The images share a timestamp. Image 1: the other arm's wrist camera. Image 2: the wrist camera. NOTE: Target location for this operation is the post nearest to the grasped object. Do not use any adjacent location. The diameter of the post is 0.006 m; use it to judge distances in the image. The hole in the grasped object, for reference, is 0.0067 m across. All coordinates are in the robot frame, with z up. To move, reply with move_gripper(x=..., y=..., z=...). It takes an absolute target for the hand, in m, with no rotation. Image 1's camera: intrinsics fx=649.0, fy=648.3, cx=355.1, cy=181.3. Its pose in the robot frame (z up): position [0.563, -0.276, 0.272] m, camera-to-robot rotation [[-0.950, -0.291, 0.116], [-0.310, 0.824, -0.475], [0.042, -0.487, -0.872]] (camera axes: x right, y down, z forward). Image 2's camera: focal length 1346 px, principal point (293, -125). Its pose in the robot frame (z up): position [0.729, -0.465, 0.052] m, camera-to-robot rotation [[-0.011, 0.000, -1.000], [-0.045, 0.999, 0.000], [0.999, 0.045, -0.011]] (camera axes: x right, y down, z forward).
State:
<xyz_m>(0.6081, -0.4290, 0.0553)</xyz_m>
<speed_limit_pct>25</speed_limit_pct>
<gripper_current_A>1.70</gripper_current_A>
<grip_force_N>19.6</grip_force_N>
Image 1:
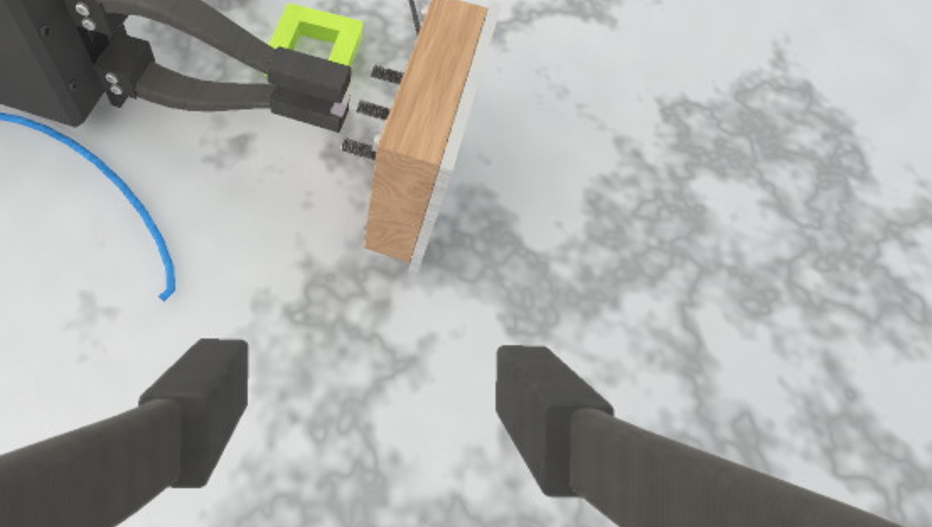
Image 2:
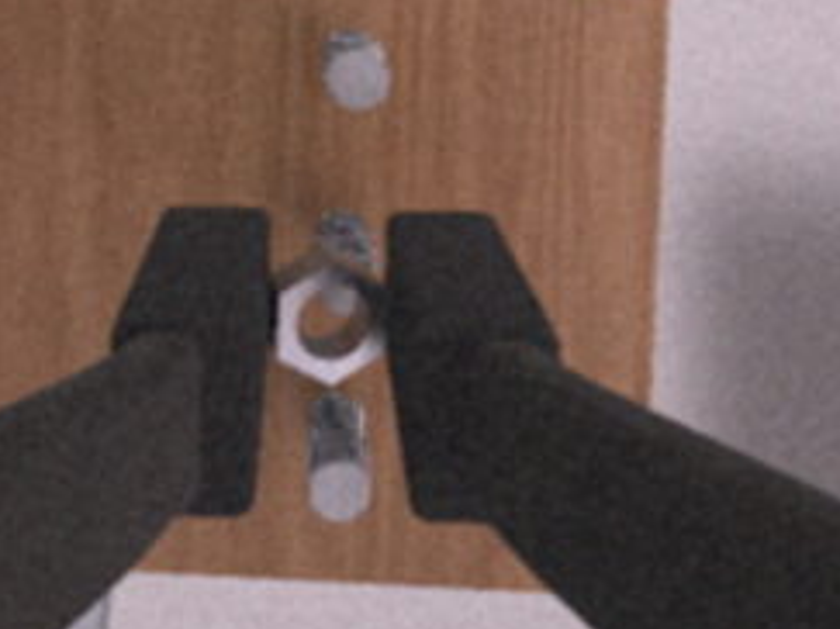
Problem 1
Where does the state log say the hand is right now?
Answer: (0.6081, -0.4290, 0.0553)

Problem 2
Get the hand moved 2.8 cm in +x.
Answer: move_gripper(x=0.6361, y=-0.4290, z=0.0553)

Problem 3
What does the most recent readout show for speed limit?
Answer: 25%
